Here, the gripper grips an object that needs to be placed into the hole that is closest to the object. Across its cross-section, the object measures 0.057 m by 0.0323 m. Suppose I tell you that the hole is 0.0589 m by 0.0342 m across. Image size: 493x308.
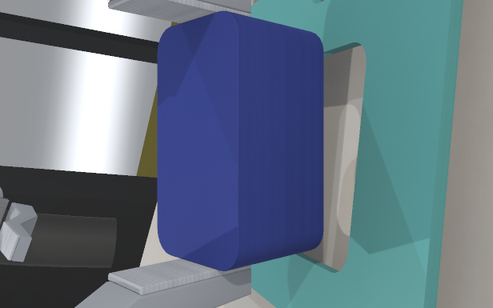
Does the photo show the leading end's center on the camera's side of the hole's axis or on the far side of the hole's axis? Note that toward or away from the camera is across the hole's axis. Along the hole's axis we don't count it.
Far side

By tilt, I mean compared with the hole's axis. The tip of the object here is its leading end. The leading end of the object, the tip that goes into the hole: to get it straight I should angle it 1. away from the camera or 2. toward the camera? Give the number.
2

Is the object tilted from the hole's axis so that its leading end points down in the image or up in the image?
Up

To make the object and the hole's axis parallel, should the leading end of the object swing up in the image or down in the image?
Down

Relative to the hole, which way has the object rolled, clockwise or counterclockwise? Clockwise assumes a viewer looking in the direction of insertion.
Counterclockwise

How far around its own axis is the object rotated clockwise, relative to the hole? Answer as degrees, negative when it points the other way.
-2

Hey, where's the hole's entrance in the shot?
(322, 154)

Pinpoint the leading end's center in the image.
(278, 140)

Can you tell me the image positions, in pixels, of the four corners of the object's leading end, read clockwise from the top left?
(240, 45), (324, 27), (324, 254), (240, 235)

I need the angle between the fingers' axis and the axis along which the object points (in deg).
0°

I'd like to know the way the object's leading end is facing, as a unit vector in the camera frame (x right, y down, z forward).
[0.71, 0.00, 0.70]

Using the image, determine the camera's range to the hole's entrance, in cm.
13.2 cm

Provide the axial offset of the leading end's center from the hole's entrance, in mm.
11.1 mm

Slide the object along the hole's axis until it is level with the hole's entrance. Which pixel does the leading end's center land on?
(314, 145)

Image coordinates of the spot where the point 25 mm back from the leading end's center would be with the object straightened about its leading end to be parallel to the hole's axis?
(189, 130)
